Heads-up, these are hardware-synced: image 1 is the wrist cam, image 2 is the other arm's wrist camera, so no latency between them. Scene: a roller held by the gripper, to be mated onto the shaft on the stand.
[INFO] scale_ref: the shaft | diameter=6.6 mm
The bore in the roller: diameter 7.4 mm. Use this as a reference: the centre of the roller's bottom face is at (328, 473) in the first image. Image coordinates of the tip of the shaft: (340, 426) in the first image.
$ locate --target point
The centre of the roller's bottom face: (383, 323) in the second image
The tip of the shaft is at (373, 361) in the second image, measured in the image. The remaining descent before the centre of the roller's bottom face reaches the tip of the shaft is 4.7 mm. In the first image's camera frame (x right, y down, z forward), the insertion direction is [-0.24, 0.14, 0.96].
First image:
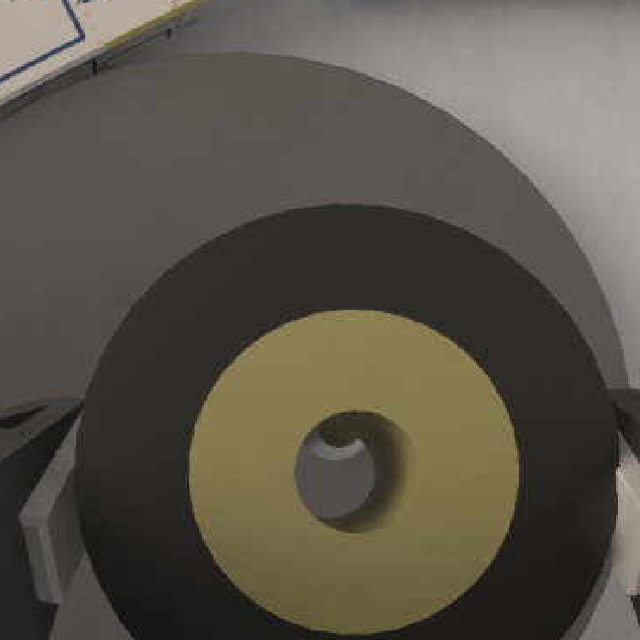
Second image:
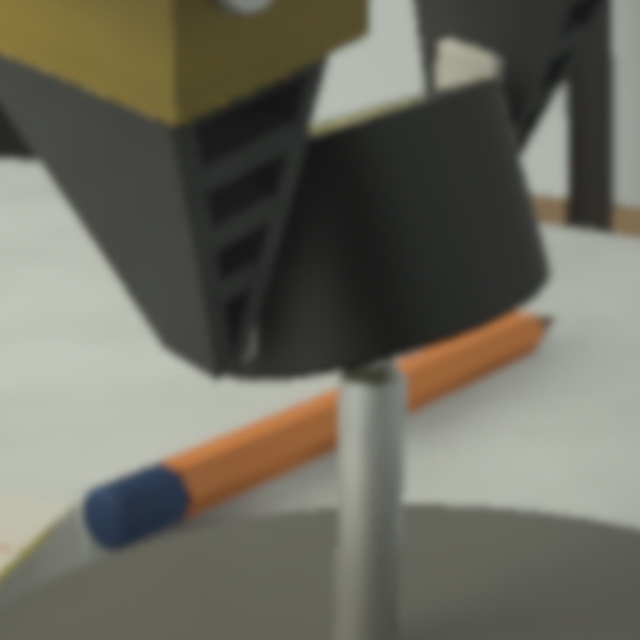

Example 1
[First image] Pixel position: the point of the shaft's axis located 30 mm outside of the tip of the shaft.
(476, 522)
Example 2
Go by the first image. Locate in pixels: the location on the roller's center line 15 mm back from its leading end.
(349, 472)
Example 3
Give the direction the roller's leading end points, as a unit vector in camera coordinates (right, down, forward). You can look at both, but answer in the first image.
[-0.10, 0.37, 0.92]
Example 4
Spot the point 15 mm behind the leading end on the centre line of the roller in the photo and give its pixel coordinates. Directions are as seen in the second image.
(337, 167)
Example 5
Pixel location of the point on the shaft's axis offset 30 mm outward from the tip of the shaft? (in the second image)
(366, 47)
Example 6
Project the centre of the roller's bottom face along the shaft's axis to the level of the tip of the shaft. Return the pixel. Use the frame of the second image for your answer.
(382, 371)
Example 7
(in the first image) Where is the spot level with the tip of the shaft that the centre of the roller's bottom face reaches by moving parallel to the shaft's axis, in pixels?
(316, 460)
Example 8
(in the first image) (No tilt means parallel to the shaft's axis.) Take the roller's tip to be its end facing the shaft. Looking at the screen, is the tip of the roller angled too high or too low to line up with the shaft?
Too low
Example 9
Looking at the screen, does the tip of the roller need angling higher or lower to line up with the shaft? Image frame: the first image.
Higher
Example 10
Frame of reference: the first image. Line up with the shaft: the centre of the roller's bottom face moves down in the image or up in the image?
Up
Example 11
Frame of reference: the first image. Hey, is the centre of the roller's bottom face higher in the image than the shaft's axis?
No
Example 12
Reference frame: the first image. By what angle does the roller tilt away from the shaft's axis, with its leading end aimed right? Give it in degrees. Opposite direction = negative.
+8
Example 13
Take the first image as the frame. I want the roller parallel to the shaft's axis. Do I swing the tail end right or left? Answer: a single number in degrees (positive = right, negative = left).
+8
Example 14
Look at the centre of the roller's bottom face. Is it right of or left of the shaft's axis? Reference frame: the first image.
Left
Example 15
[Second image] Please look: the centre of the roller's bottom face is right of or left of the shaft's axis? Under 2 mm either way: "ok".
ok
